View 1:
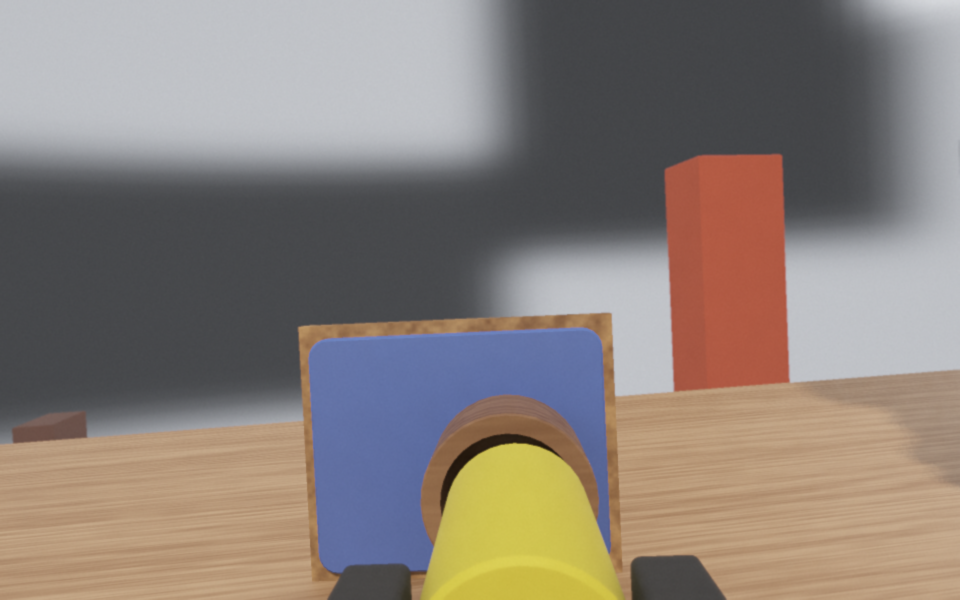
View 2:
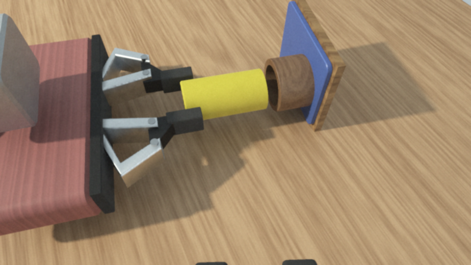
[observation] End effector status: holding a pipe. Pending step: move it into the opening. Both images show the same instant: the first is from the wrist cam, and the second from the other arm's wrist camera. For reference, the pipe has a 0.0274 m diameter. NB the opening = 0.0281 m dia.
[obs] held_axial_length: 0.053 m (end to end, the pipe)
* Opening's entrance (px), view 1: [509, 502]
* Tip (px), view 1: [517, 514]
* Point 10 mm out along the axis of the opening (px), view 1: [509, 520]
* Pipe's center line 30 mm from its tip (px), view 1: [520, 585]
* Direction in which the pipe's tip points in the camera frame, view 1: [0.04, -0.03, 1.00]
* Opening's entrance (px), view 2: [271, 85]
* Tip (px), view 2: [261, 88]
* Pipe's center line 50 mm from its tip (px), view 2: [188, 101]
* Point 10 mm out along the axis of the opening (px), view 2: [257, 88]
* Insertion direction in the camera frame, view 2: [0.97, -0.18, 0.15]
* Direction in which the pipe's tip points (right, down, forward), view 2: [0.97, -0.18, 0.15]
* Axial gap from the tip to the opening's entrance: 7.4 mm
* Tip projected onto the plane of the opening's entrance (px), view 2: [272, 87]
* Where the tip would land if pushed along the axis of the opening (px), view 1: [516, 502]
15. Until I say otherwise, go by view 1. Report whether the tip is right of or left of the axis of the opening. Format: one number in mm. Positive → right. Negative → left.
+1.5
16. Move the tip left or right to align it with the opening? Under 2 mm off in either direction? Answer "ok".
ok
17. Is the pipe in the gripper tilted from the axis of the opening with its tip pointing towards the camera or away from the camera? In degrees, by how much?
0.0°
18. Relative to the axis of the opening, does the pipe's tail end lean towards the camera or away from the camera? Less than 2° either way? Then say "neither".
neither
